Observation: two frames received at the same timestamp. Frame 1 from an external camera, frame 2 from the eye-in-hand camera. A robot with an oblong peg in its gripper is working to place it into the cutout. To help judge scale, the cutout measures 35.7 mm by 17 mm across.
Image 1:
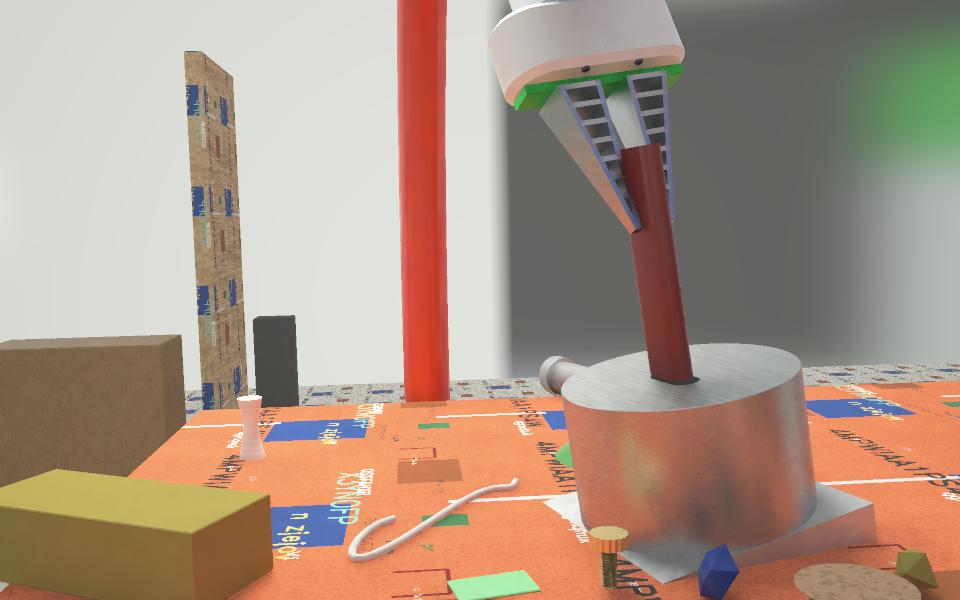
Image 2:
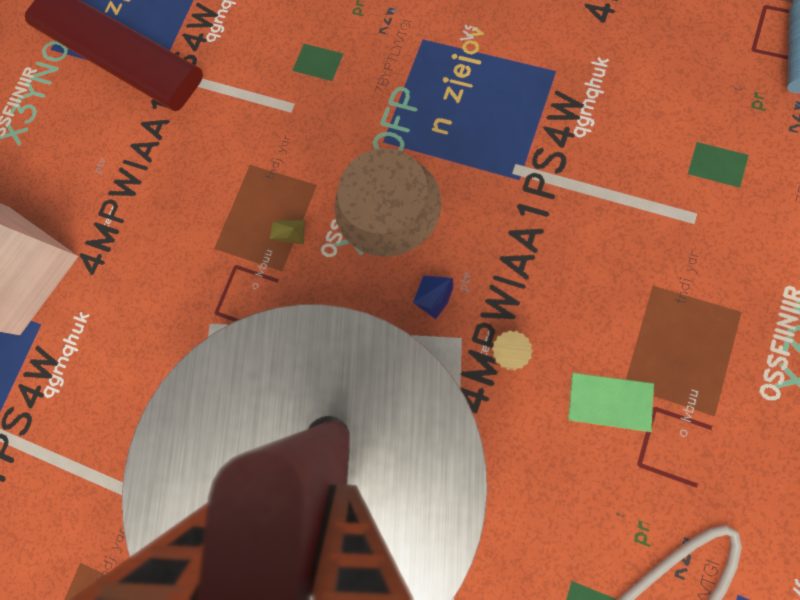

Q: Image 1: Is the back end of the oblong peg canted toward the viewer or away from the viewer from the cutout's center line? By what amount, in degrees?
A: 0°
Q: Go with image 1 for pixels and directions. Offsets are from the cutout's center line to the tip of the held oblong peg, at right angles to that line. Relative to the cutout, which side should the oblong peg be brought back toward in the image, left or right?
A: Right
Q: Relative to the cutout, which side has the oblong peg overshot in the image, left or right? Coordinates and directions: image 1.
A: Left
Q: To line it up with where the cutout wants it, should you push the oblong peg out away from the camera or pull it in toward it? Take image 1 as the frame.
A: Push out
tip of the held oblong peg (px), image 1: (671, 375)
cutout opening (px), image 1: (674, 378)
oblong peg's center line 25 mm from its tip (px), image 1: (665, 332)
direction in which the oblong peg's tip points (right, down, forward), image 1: [0.17, 0.98, 0.14]
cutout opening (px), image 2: (325, 464)
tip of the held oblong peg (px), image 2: (330, 465)
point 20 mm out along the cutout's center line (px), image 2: (320, 470)
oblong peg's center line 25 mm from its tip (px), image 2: (323, 473)
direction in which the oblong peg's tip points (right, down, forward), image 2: [-0.04, 0.19, 0.98]
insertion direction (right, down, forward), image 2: [-0.04, 0.20, 0.98]
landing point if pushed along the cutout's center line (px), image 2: (330, 464)
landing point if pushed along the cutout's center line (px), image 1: (672, 378)
